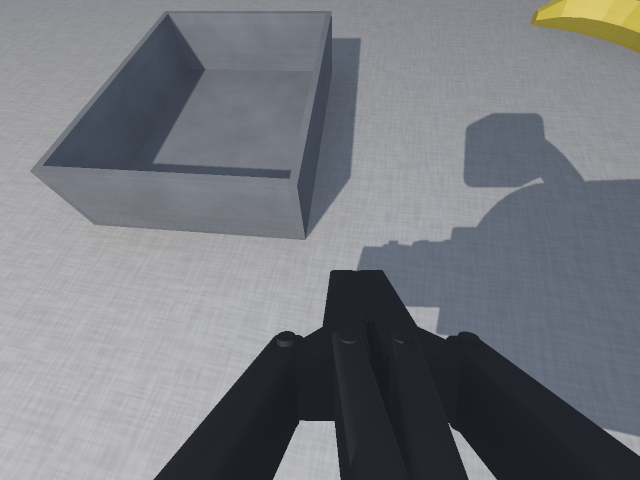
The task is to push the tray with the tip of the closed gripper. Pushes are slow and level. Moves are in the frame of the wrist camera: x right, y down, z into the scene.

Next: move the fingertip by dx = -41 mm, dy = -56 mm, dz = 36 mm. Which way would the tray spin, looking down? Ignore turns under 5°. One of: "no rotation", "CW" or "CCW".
no rotation

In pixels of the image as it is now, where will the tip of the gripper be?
[273, 177]

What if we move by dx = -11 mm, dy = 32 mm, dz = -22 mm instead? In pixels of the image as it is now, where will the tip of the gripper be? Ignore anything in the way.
[332, 388]

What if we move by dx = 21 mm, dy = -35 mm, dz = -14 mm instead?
[414, 204]

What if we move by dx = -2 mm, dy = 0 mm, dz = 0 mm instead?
[351, 289]
